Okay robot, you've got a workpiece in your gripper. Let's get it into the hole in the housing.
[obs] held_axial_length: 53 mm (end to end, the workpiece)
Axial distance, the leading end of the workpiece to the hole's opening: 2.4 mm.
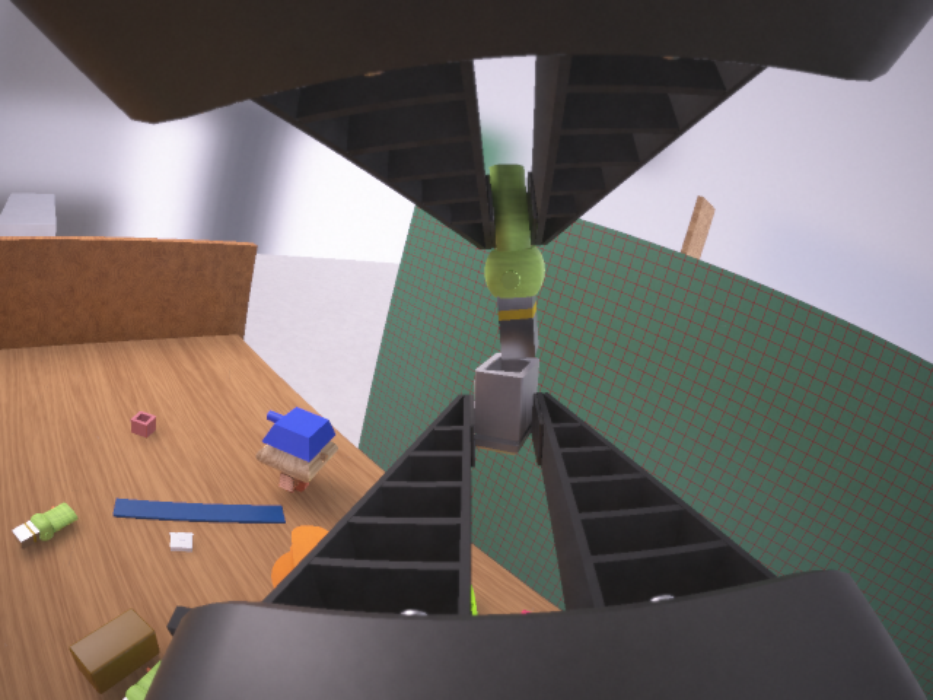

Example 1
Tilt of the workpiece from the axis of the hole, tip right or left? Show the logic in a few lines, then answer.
Tip at (521, 352)
50 mm back along its center line: (508, 177)
If it were straight, that would be at (529, 177)
The difference has a component of 21.5 px left
At about 3.65 px/mm, that's 21.5 / 3.65 = 5.9 mm
Its rear end leans asin(5.9 / 50) = 7° that way, so its tip points right
Answer: right
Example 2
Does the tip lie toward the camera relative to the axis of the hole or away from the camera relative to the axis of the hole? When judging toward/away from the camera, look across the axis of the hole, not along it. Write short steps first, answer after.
Tip at (521, 352), hole at (508, 364)
Gap along the axis ≈ 2.4 mm
Pushed straight in, it lands at (520, 360)
Its miss has a component of 4.2 px away from the camera
Scale that way ≈ 1.03 px/mm
Offset = 4.2 / 1.03 = 4.1 mm
Answer: away
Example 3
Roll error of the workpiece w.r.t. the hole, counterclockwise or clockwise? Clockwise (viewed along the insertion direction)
counterclockwise
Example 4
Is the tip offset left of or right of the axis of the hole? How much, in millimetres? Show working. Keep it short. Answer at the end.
Tip at (521, 352), hole at (508, 364)
Gap along the axis ≈ 2.4 mm
Pushed straight in, it lands at (520, 360)
Its miss has a component of 11.7 px right
Scale that way ≈ 3.47 px/mm
Offset = 11.7 / 3.47 = 3.4 mm
Answer: 3.4 mm right
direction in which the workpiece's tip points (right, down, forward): [0.09, 0.96, 0.26]
